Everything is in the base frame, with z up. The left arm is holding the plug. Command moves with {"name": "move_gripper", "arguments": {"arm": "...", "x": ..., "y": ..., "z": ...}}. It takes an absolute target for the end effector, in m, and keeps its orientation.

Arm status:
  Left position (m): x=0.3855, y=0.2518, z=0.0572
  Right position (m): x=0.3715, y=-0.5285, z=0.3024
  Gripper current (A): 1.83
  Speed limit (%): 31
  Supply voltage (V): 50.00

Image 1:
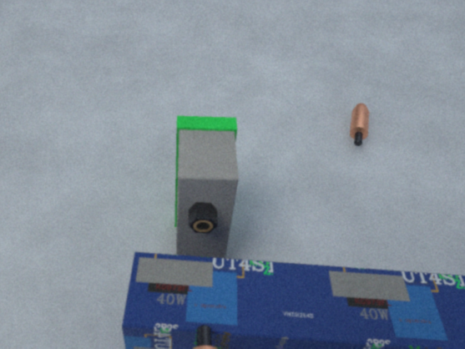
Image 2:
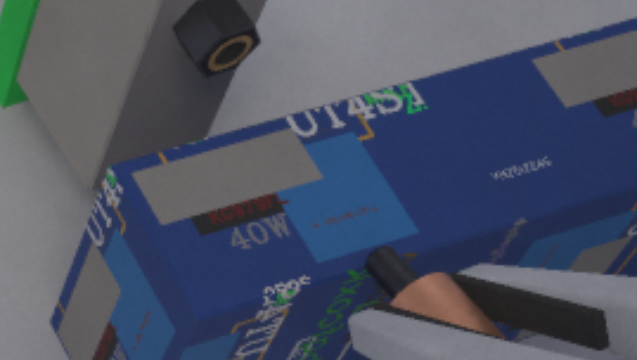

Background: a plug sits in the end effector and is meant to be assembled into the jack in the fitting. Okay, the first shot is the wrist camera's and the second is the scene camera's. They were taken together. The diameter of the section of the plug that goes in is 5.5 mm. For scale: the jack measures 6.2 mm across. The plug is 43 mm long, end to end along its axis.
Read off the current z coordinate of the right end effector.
0.3024 m
